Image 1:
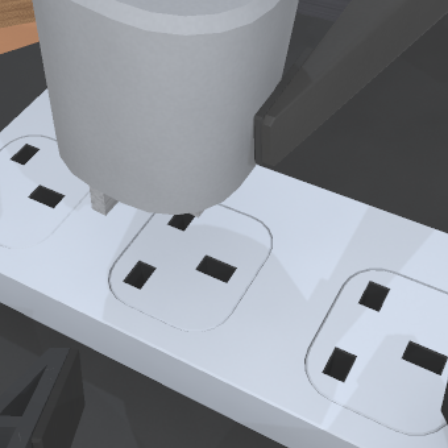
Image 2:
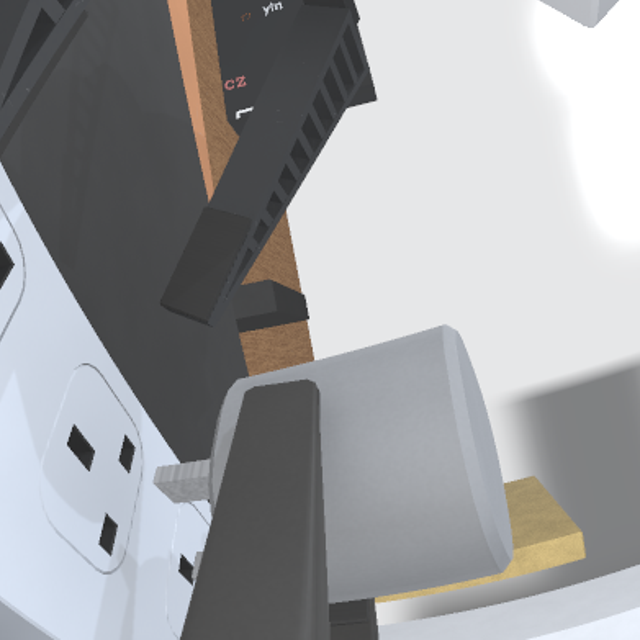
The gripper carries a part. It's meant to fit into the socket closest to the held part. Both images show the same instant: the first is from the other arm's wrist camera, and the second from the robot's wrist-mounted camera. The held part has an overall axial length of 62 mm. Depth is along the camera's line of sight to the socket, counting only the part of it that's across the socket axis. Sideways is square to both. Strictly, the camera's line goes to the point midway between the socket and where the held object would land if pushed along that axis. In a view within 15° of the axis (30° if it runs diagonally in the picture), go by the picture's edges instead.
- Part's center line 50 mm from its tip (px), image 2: [422, 462]
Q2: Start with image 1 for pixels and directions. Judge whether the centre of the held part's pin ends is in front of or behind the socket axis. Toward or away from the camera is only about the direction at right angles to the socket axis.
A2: Behind
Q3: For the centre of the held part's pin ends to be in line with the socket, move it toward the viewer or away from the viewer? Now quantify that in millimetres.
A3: Toward, 9 mm
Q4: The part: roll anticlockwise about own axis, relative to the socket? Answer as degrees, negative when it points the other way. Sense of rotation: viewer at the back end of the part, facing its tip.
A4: 0
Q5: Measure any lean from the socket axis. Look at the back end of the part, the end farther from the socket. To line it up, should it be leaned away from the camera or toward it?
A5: Away
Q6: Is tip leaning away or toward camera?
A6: away
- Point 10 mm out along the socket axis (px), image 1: [188, 234]
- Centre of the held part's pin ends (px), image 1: [163, 194]
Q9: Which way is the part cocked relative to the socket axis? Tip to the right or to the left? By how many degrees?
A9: Left, 8 deg
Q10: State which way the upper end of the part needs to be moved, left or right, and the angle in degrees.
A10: Left, 8 degrees
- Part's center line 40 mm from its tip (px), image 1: [166, 54]
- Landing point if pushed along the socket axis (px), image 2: [114, 507]
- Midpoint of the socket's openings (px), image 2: [98, 468]
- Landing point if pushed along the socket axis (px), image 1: [170, 235]
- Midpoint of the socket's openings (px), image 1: [191, 258]
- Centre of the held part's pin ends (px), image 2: [182, 504]
